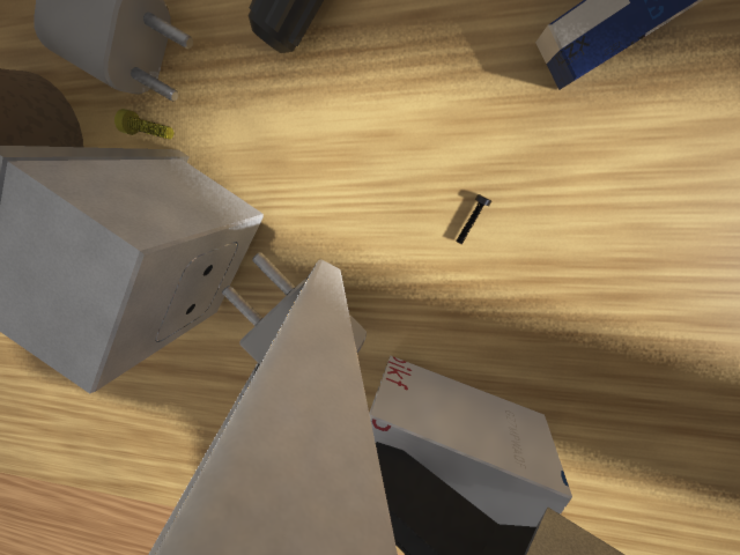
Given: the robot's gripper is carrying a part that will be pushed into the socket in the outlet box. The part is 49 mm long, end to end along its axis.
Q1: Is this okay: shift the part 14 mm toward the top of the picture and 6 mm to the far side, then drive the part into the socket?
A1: No. That move goes the wrong way. Swing the part's tail end 11° toward the top of the picture and 9° to the near side, pivoting on its tip. Move the part 14 mm toward the bottom of the picture and 6 mm to the far side. Then slide it straight in.

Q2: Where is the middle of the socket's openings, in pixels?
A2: [199, 290]

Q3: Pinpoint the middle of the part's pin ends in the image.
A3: [240, 272]

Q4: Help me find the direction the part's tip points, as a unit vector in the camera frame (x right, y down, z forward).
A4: [-0.69, -0.72, -0.08]

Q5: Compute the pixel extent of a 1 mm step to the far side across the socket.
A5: 1.0

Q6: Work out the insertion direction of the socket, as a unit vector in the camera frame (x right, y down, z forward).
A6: [-0.83, -0.56, 0.02]

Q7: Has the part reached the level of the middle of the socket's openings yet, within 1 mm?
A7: No

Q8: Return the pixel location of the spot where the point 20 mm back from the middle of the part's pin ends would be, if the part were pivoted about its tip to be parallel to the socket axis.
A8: [285, 303]

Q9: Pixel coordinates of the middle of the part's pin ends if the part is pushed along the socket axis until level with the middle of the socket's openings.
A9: [217, 257]
